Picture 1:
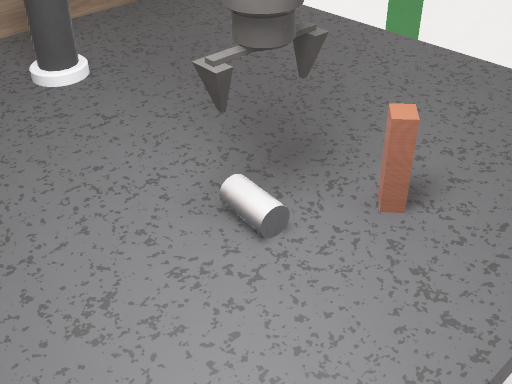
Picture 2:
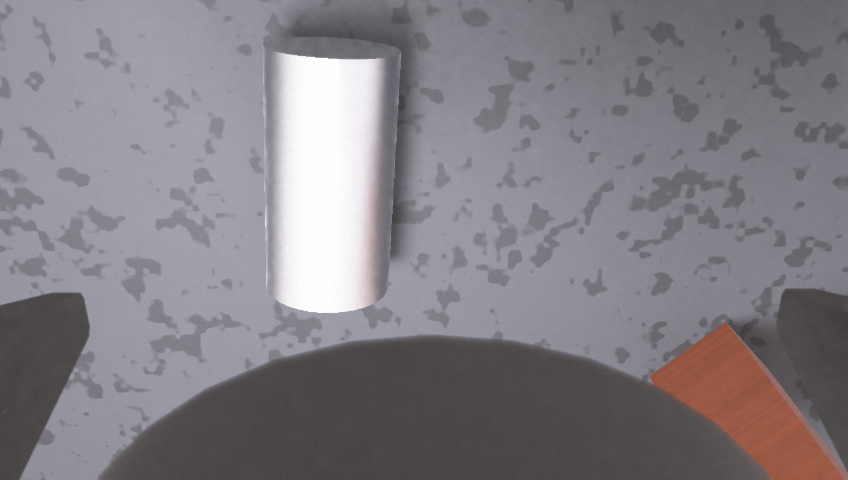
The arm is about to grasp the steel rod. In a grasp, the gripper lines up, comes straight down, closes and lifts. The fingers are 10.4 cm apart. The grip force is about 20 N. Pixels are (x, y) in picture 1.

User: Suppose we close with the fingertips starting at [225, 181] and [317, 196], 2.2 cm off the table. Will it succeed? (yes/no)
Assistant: no
